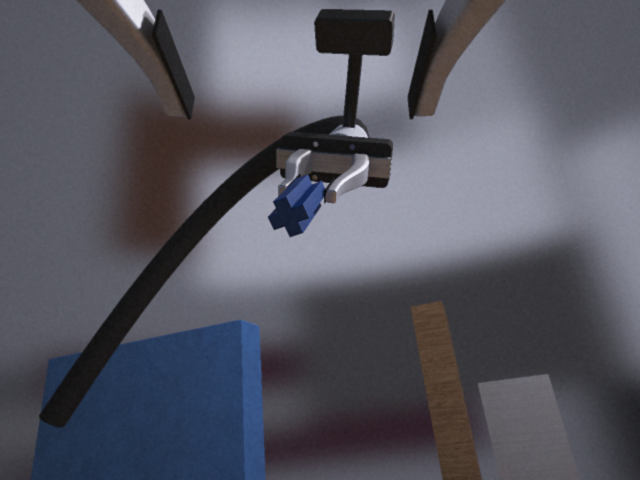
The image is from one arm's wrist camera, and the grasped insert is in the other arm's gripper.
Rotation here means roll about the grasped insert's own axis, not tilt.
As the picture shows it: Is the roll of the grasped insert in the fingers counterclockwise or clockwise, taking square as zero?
counterclockwise
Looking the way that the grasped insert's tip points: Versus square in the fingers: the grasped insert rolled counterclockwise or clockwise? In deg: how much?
26° clockwise
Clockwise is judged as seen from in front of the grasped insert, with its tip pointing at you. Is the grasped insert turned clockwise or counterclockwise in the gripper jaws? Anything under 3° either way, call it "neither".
counterclockwise
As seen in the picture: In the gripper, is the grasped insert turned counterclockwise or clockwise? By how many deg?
26° counterclockwise
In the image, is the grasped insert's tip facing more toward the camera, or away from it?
toward
